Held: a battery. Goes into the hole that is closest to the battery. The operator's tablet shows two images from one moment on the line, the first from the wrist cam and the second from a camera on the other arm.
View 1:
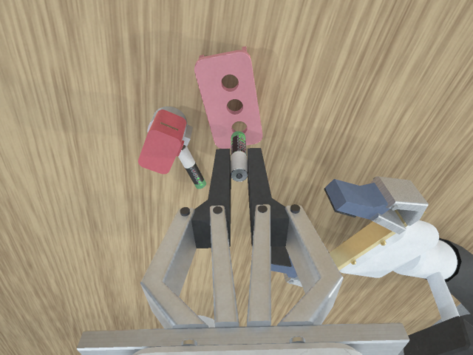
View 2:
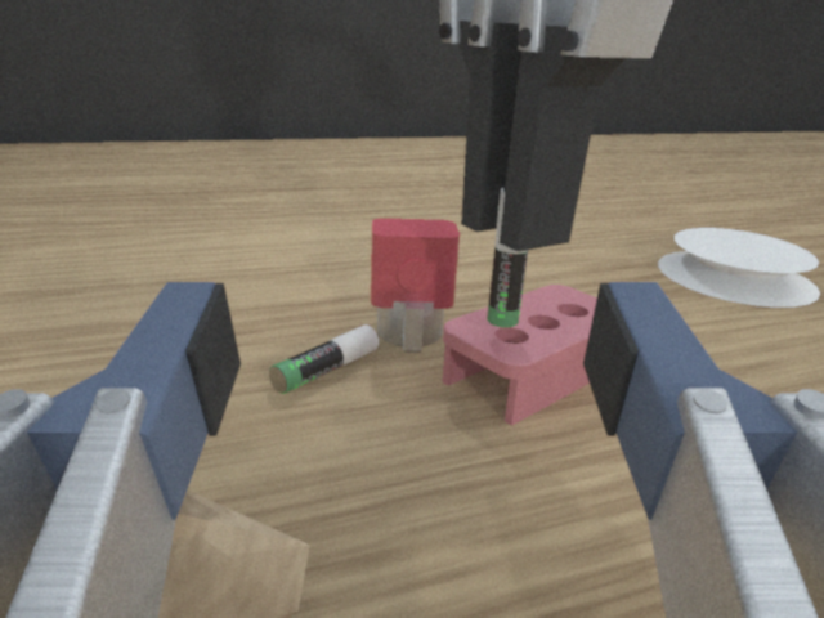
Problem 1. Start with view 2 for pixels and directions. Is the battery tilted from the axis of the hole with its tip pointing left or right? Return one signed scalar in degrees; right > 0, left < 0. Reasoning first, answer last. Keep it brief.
Tip at (502, 321)
20 mm back along its center line: (509, 264)
If it were straight, that would be at (509, 264)
The difference has a component of 0.0 px left
At about 3.2 px/mm, that's 0.0 / 3.2 = 0.0 mm
Its rear end leans asin(0.0 / 20) = 0° that way
Answer: 0
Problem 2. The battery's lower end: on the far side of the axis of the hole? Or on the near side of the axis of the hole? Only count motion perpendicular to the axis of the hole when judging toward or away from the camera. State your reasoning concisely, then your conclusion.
View 2: tip at (502, 321), hole at (511, 335)
View 1: tip at (238, 137), hole at (239, 128)
Let g be the gap along the axis, d the offset away from view 2's camera, and s the offset to the right in view 2
s ≈ -3.6 mm
In view 2 it looks 4.1 mm out along the axis: 0.89 g + 0.45 d = 4.1
In view 1 it looks 6.3 mm out along the axis: 0.49 g - 0.59 d - 0.64 s = 6.3
Solving: g = 5.7 mm, d = -2.1 mm
Answer: near side
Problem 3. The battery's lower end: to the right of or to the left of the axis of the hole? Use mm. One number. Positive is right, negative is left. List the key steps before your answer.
Tip at (502, 321), hole at (511, 335)
Gap along the axis ≈ 5.7 mm
Pushed straight in, it lands at (500, 336)
Its miss has a component of 11.0 px left
Scale that way ≈ 3.03 px/mm
Offset = 11.0 / 3.03 = 3.6 mm
Answer: -3.6
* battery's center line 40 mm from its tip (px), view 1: (239, 171)
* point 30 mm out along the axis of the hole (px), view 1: (240, 151)
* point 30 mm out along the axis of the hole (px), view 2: (523, 250)
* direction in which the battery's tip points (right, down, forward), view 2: [-0.05, 0.90, 0.43]
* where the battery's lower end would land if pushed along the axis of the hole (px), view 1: (238, 133)
